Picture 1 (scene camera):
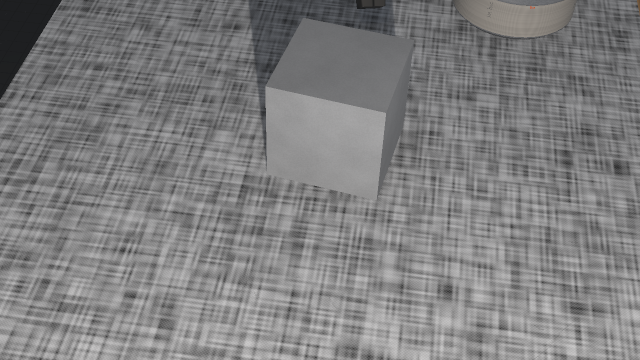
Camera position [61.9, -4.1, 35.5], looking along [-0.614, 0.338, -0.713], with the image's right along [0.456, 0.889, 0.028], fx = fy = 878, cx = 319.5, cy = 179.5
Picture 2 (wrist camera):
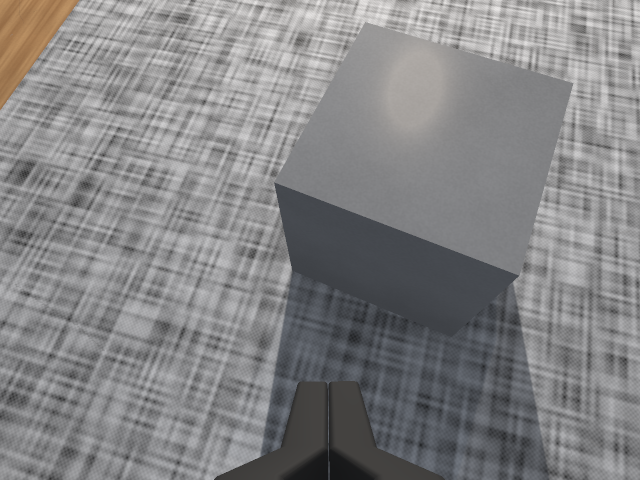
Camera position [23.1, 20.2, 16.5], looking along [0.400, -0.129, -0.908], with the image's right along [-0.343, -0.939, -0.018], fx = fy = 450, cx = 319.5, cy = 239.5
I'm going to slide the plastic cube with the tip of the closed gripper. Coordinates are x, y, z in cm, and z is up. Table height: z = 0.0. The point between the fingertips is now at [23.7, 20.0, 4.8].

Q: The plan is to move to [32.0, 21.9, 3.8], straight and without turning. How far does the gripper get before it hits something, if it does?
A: All the way

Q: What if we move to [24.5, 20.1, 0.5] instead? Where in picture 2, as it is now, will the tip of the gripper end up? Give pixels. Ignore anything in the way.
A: [316, 404]
